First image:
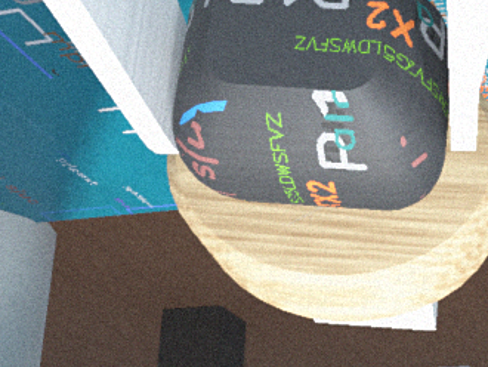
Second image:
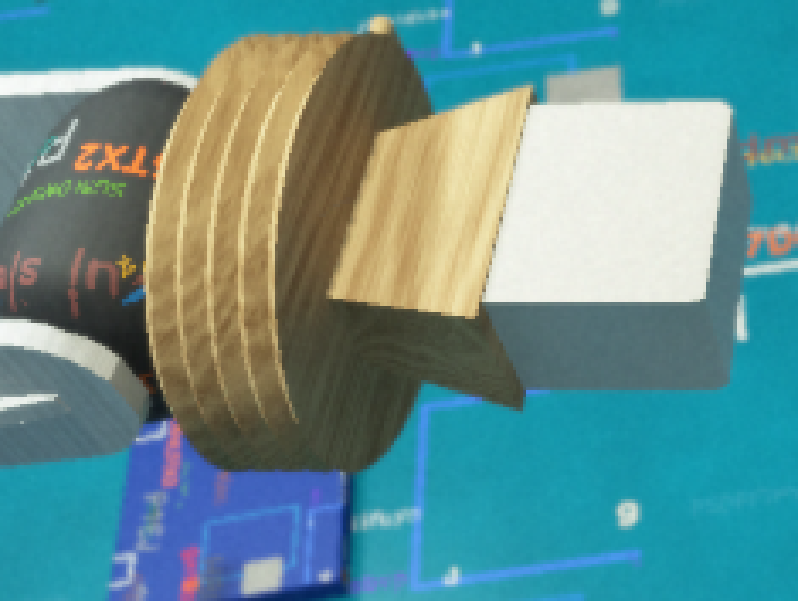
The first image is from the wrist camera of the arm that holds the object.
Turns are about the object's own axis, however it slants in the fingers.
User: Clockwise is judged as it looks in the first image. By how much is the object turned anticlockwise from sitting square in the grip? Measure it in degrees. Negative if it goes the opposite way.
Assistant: -5.0
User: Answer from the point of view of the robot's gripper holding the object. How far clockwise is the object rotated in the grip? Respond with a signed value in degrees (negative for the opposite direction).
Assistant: 5.0
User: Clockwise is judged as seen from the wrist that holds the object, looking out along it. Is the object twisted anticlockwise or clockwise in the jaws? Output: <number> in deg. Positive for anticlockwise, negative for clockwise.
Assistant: -5.0
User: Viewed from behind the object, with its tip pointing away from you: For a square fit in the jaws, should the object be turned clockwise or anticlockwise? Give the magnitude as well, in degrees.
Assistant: 5.0 deg anticlockwise
